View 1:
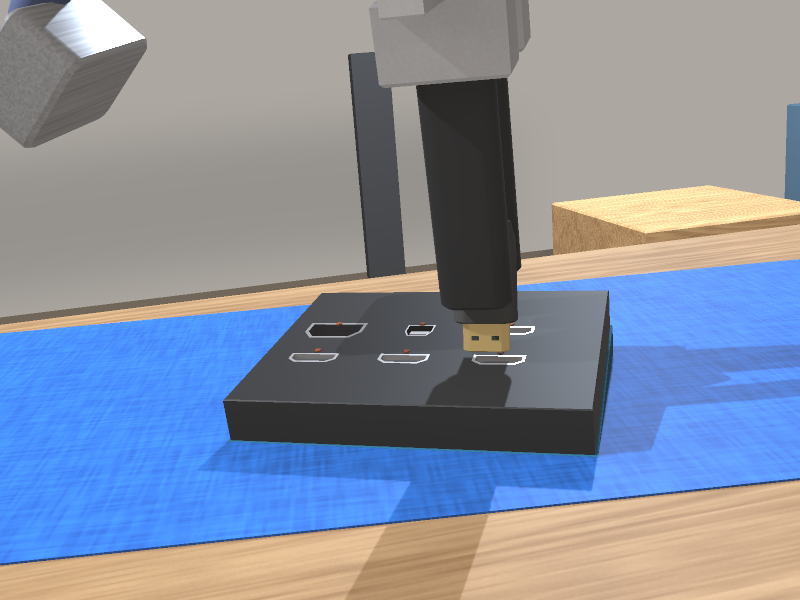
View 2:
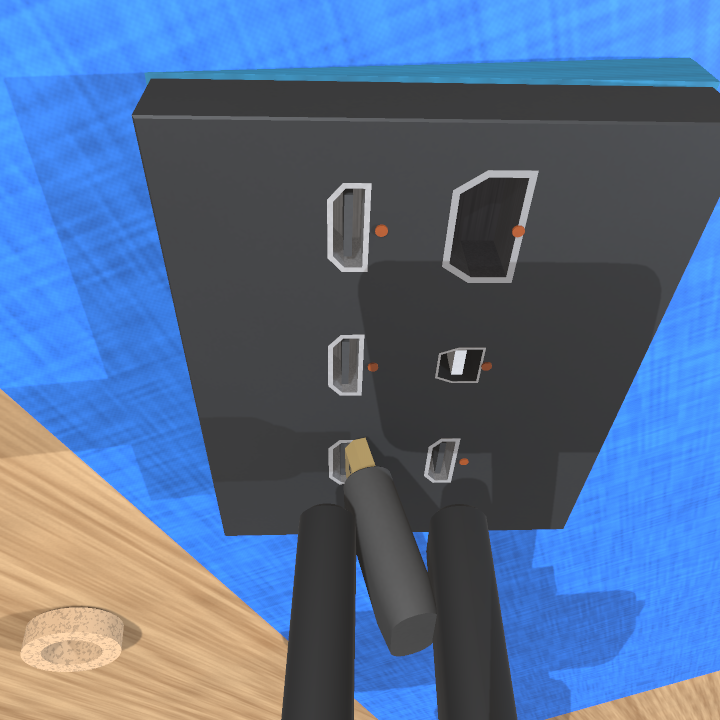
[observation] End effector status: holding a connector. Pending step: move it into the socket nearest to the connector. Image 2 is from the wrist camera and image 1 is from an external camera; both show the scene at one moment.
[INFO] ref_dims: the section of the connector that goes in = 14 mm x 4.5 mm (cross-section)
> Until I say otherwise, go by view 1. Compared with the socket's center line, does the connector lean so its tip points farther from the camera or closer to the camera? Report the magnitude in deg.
Closer, 13°
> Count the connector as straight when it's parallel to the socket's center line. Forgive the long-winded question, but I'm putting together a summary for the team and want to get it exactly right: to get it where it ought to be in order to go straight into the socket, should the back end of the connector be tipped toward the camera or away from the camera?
Toward
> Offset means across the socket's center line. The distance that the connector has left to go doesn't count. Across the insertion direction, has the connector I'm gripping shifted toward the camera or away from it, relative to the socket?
It has shifted away from the camera.
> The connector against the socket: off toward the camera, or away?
away
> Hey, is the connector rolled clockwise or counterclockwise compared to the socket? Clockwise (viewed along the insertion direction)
Counterclockwise
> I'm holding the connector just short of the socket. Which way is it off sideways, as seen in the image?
Left.
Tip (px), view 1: [486, 350]
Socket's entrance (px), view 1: [498, 359]
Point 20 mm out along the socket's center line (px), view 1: [493, 298]
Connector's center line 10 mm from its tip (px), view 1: [485, 318]
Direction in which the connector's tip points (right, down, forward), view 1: [0.04, 0.99, 0.14]
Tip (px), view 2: [355, 459]
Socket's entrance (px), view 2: [343, 462]
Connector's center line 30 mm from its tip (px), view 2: [397, 586]
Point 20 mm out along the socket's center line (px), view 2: [345, 543]
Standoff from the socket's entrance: 2 mm
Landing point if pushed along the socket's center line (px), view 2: [354, 452]
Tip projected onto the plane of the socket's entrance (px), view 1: [487, 356]
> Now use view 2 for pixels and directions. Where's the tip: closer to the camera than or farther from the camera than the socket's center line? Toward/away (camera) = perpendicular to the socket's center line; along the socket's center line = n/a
Closer
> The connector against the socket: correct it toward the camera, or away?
away
